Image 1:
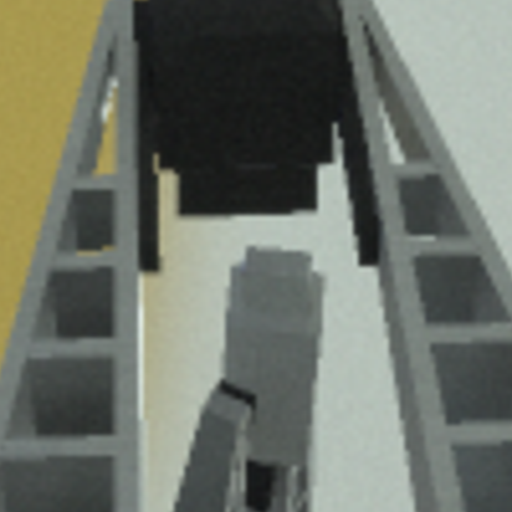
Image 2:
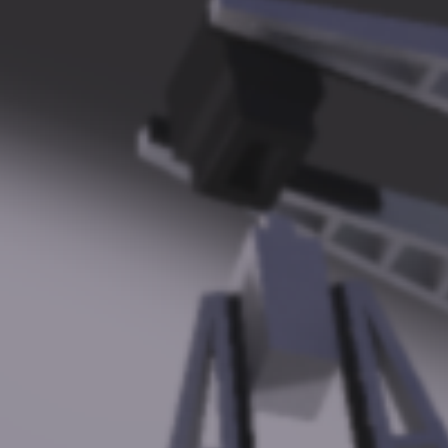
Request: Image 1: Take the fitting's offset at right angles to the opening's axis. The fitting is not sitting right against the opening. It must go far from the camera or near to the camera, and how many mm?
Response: Far from the camera, by 2.3 mm.
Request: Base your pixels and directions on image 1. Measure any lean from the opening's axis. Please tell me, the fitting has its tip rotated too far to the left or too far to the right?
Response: Too far to the right.
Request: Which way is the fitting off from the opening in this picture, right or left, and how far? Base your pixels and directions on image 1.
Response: Right, 3.1 mm
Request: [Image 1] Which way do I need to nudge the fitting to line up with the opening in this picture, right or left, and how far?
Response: Left, 3.1 mm
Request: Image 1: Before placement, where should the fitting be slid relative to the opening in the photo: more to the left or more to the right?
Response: It should be slid more to the left.
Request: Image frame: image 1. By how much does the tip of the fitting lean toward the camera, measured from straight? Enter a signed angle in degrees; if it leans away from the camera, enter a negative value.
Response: 3°
